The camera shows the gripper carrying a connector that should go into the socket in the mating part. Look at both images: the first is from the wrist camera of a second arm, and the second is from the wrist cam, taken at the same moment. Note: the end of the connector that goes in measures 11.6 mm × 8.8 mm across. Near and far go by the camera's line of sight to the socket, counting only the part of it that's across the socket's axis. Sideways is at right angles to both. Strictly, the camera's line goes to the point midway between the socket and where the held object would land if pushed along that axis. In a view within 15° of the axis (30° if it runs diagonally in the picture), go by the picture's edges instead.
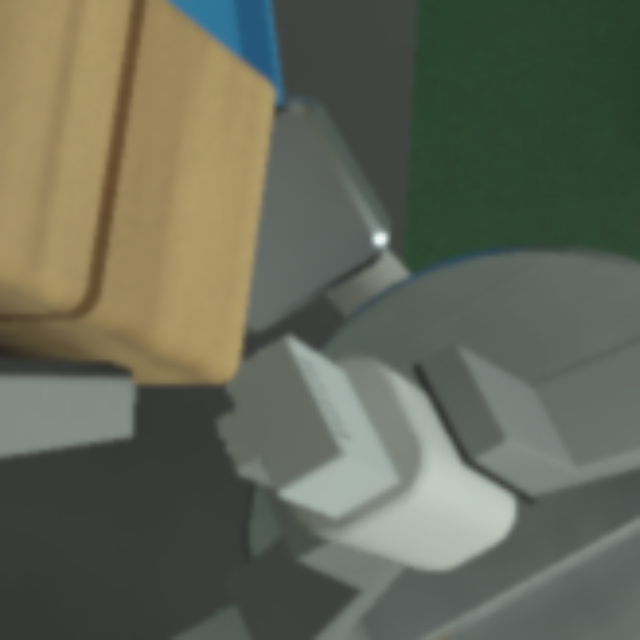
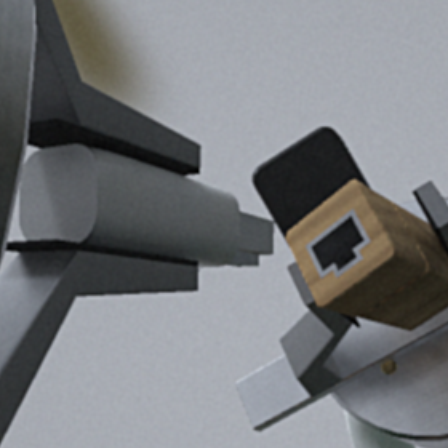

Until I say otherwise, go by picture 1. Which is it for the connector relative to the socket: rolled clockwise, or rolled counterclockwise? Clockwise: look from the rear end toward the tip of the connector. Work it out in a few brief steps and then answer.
Across its tip, its midline runs from (236, 440) to (327, 387)
Matched to the socket, that would run from (231, 411) to (332, 416)
So it's rolled about 33° clockwise
=> Clockwise
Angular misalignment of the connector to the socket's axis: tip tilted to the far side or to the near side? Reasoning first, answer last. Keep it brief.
Tip at (281, 414)
50 mm back along its center line: (444, 496)
If it were straight, that would be at (512, 520)
The difference has a component of 69.0 px to the far side
At about 8.4 px/mm, that's 69.0 / 8.4 = 8.2 mm
Its rear end leans asin(8.2 / 50) = 9° that way, so its tip points to the near side
=> Near side
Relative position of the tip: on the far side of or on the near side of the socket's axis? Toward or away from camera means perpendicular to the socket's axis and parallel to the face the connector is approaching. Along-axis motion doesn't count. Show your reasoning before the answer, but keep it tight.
Tip at (281, 414), socket at (130, 235)
Gap along the axis ≈ 22.3 mm
Pushed straight in, it lands at (123, 340)
Its miss has a component of 42.8 px to the near side
Scale that way ≈ 11.21 px/mm
Offset = 42.8 / 11.21 = 3.8 mm
=> Near side
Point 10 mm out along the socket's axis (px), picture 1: (205, 277)
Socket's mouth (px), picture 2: (337, 243)
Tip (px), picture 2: (249, 239)
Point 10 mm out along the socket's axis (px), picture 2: (312, 233)
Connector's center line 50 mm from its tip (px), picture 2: (58, 196)
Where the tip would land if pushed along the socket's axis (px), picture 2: (309, 260)
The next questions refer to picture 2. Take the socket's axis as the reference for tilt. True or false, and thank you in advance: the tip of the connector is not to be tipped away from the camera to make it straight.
True
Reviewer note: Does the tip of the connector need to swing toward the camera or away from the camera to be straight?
The tip needs to swing 9° toward the camera.
